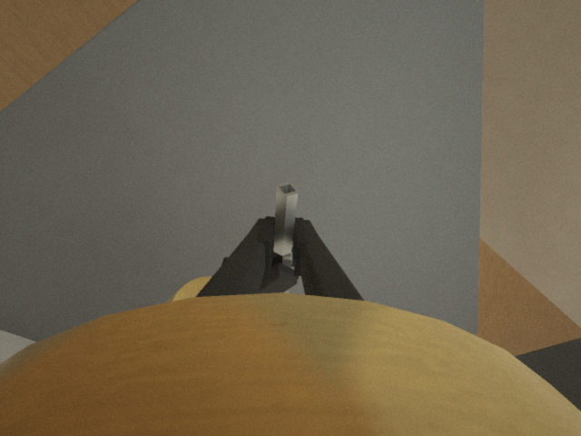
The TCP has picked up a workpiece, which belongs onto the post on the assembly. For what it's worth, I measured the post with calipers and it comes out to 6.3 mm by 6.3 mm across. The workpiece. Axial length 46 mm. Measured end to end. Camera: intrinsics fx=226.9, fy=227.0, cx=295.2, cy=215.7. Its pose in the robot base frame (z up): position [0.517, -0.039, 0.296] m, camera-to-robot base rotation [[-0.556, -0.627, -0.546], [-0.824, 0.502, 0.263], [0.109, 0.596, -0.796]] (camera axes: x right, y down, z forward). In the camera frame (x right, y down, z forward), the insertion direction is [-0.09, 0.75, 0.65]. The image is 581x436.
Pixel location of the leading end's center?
[282, 248]

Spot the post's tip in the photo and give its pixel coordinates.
[287, 254]

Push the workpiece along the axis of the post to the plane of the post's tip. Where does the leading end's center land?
[282, 255]

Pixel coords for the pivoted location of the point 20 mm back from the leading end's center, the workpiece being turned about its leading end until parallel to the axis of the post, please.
[284, 226]

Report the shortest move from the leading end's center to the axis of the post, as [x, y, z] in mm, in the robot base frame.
[-2.3, -2.9, -0.4]

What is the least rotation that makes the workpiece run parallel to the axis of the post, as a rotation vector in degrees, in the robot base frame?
[0, 0, 0]

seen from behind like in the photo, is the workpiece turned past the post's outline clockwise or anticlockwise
anticlockwise

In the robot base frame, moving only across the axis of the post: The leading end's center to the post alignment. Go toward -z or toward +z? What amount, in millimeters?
0 mm

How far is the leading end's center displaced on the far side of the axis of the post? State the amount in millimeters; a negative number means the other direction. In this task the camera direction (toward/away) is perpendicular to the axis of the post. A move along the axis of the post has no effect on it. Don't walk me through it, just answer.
-1

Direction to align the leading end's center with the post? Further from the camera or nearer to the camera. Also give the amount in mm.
1 mm further
